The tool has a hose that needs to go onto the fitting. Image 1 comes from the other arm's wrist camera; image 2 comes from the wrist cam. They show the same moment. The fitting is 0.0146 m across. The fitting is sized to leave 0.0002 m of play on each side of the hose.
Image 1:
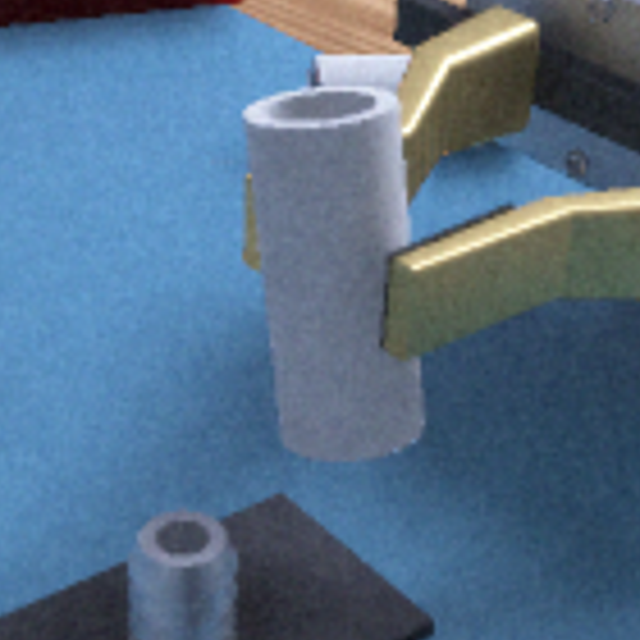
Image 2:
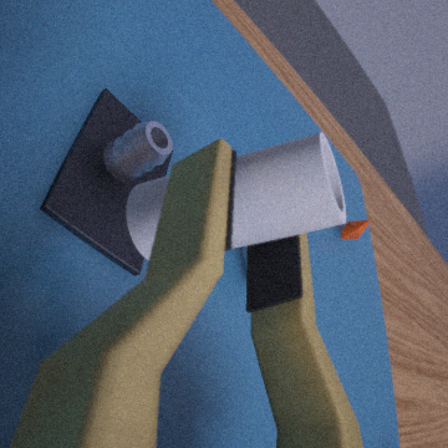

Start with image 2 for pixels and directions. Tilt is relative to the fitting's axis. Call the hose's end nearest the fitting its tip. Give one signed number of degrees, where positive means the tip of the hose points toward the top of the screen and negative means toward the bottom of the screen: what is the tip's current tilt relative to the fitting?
11.2
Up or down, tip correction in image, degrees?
Down 11.2°
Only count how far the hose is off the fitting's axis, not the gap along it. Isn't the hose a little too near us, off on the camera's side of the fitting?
Yes
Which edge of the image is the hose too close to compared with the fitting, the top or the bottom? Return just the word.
bottom
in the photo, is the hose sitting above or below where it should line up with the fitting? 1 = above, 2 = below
2
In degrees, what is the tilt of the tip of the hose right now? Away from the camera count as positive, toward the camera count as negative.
-7.1°
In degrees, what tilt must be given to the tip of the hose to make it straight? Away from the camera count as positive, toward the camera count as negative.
+7.1°
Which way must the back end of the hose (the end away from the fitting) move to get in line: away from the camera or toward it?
Toward it
